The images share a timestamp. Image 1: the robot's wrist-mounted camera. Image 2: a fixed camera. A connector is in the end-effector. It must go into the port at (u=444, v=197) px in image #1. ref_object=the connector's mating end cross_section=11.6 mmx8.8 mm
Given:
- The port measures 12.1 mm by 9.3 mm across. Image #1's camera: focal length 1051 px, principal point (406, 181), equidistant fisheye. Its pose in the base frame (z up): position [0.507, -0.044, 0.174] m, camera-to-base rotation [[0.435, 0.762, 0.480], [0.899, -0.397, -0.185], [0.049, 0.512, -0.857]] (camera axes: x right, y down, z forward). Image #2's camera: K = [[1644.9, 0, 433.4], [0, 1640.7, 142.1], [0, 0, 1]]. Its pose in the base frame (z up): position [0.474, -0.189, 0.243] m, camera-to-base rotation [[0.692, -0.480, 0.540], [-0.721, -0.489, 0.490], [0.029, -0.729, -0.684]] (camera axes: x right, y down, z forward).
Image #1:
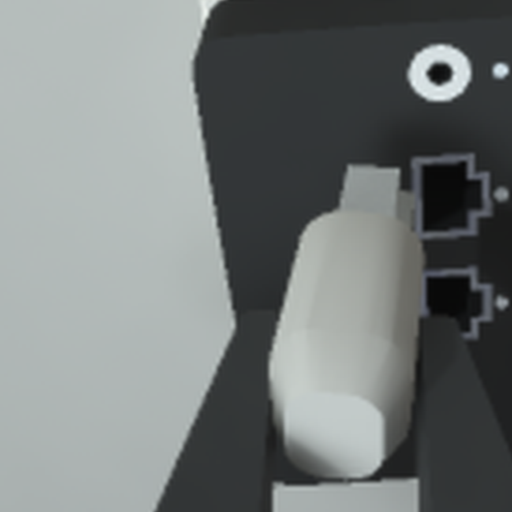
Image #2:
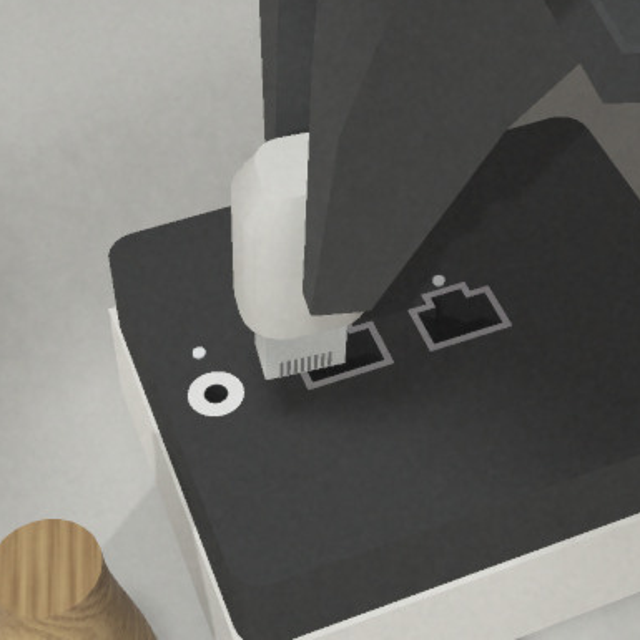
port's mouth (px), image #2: (340, 355)
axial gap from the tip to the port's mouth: 17 mm
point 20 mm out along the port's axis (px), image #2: (339, 269)
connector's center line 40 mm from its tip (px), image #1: (336, 418)
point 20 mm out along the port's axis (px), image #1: (456, 276)

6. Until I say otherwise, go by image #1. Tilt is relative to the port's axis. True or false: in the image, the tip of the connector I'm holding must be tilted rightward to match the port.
False

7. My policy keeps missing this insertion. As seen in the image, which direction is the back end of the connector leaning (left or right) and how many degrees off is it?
Left, 6.6 degrees
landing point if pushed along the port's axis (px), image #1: (370, 142)
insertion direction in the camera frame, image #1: [-0.05, -0.51, 0.86]
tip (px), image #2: (299, 353)
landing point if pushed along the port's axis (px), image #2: (302, 424)
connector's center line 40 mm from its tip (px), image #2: (303, 177)
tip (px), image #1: (372, 204)

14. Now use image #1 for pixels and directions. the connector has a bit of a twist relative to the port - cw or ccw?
cw

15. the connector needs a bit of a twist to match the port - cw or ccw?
ccw

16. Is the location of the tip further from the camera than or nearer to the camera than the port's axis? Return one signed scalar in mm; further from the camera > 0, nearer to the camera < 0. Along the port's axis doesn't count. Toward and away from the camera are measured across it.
-11

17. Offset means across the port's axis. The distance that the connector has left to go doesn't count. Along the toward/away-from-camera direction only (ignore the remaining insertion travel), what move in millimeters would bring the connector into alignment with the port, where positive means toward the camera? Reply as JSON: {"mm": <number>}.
{"mm": -11}
